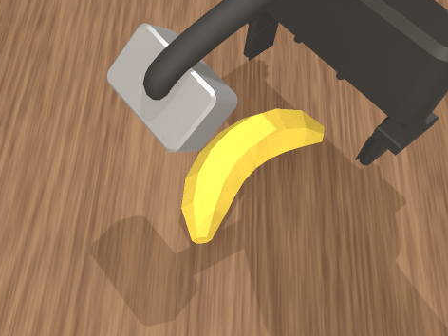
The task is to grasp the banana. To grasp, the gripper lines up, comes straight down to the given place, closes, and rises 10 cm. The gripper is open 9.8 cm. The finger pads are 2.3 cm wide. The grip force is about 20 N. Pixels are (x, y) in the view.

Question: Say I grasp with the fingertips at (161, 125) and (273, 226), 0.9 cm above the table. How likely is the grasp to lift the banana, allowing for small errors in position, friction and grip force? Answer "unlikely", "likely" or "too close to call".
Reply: likely
